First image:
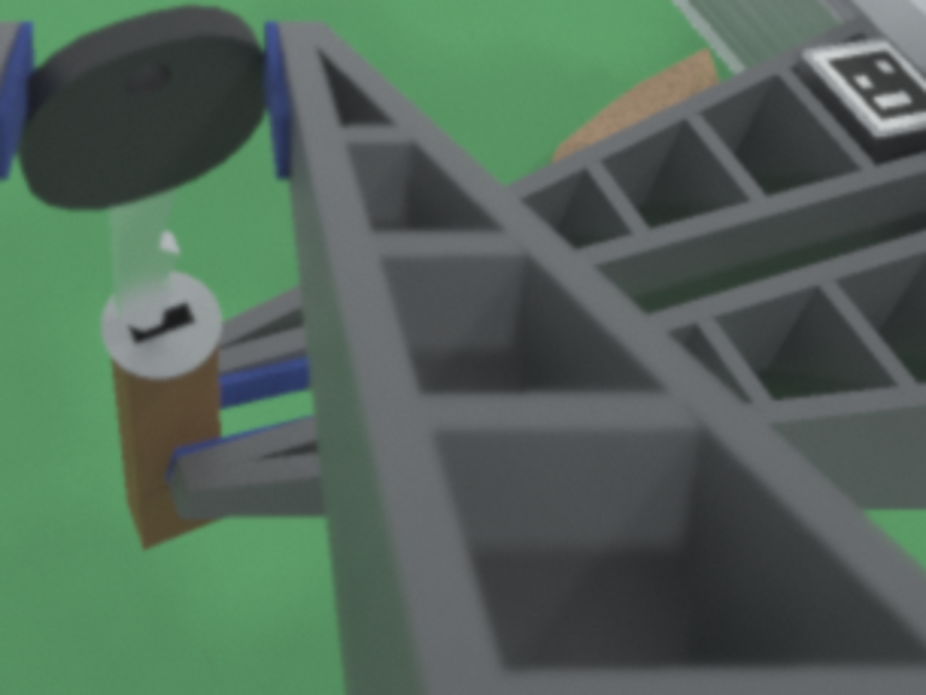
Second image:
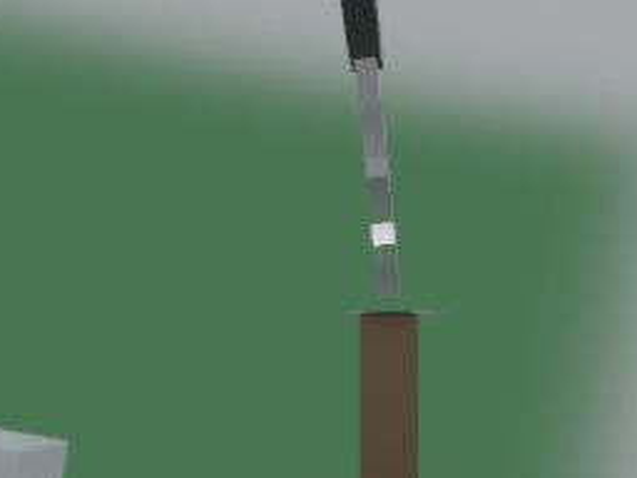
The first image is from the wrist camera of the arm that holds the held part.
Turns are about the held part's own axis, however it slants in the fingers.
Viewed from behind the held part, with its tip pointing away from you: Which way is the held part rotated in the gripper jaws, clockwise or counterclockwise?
counterclockwise

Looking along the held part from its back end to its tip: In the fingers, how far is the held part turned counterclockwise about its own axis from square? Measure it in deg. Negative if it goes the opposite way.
+20

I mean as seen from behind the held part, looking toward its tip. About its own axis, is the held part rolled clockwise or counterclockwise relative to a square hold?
counterclockwise
